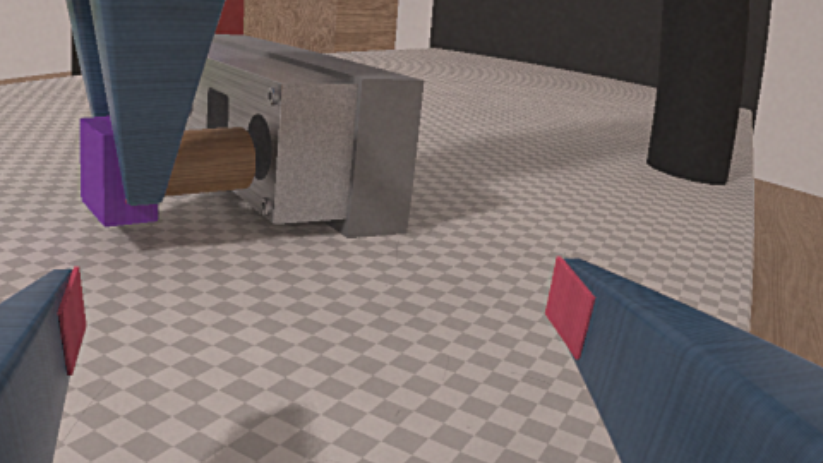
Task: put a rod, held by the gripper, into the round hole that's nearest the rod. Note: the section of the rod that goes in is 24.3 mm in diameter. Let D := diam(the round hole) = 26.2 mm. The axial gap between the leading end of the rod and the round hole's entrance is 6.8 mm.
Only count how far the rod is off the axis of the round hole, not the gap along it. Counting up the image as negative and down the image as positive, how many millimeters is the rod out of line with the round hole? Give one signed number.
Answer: +4.1 mm
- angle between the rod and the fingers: 90°
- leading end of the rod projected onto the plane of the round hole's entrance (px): (257, 157)
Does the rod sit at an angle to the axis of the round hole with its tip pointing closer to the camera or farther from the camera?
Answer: farther
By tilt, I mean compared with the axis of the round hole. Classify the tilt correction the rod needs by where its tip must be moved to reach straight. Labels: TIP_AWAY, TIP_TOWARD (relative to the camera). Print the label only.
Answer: TIP_TOWARD
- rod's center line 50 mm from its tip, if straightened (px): (115, 164)
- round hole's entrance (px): (258, 146)
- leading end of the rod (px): (241, 158)
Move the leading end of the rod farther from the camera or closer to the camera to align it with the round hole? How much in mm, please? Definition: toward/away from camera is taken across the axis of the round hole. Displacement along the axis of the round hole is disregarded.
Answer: closer, 1.1 mm
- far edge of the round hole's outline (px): (246, 147)
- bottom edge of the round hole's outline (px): (259, 180)
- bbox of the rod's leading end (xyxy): [228, 127, 255, 188]
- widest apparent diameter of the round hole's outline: 66 px
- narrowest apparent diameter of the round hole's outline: 25 px
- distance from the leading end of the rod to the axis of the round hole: 4.2 mm
